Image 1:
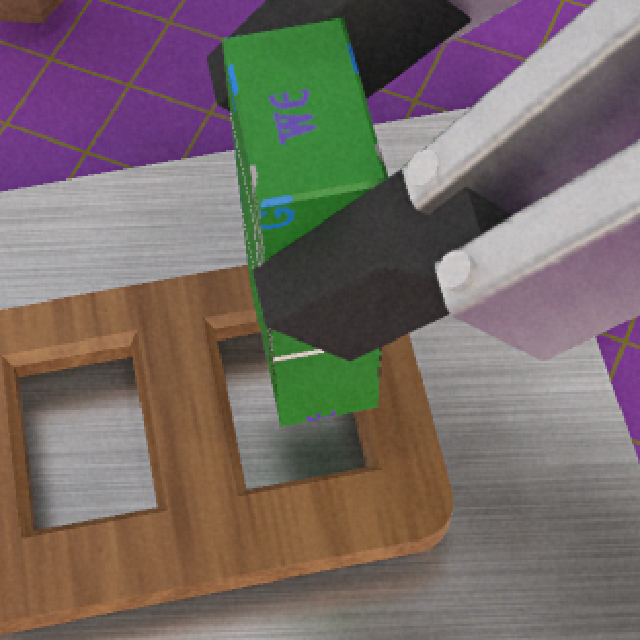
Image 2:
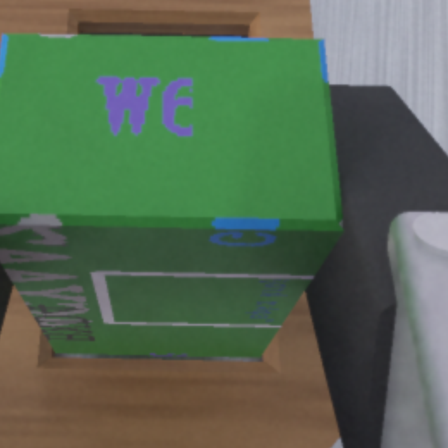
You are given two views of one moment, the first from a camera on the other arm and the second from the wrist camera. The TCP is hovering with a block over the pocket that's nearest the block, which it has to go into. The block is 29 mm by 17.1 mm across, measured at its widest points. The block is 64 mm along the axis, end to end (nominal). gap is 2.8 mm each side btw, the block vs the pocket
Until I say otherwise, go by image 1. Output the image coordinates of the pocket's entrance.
(289, 391)
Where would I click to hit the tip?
(312, 347)
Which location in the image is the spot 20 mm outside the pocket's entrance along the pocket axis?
(285, 337)
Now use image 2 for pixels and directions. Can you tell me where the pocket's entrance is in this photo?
(159, 283)
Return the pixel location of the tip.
(158, 293)
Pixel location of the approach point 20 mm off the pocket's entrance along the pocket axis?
(160, 251)
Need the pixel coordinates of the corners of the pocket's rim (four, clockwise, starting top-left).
(61, 213), (260, 217), (267, 360), (50, 355)
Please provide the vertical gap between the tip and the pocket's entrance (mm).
15.0
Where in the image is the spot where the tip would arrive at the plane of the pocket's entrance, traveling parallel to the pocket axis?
(158, 313)
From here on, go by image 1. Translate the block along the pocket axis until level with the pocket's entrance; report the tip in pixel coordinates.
(314, 386)
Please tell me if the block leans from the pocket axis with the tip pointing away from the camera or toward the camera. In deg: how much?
0 degrees
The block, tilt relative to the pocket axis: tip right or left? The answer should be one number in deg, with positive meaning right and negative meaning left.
0
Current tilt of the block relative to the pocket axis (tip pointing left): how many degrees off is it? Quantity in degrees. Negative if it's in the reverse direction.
0
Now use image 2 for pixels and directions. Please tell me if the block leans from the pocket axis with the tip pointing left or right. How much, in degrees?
0 degrees
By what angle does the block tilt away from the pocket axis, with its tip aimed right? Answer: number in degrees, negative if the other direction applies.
0
